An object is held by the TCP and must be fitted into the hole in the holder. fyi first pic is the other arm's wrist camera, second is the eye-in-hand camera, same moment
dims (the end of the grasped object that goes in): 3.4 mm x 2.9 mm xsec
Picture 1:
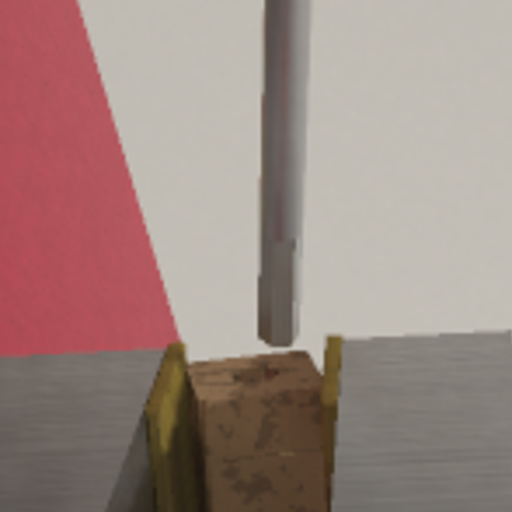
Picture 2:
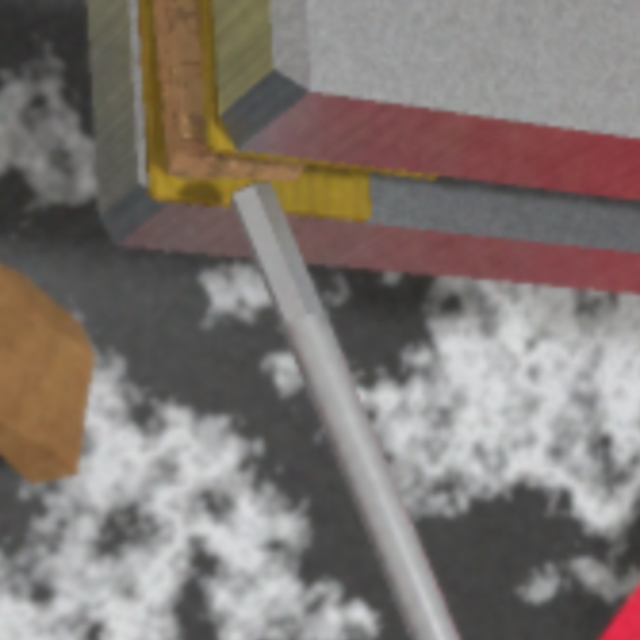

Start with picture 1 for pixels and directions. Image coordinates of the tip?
(278, 338)

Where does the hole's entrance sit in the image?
(254, 374)

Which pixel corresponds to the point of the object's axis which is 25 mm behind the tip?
(286, 47)

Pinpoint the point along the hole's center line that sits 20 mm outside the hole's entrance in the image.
(235, 124)

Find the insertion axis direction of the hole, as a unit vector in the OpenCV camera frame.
[0.03, 0.93, 0.37]

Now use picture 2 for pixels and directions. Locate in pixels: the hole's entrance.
(242, 159)

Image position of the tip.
(249, 189)

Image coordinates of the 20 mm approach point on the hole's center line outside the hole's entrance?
(266, 433)

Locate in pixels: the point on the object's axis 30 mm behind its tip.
(410, 578)

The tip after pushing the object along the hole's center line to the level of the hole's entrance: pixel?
(245, 150)

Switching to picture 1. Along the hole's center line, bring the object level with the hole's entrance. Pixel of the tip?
(280, 371)

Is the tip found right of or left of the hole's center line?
Right

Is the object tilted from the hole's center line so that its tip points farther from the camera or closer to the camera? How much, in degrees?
Farther, 17°

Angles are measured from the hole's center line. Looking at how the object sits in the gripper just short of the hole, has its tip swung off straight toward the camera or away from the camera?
Its tip has swung 17° away from the camera.

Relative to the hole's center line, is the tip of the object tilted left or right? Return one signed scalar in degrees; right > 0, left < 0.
-5

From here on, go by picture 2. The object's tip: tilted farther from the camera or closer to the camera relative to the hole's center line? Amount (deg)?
0°

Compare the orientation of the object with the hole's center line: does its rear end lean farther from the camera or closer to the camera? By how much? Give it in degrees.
0°

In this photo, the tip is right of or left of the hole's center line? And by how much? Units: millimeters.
0 mm
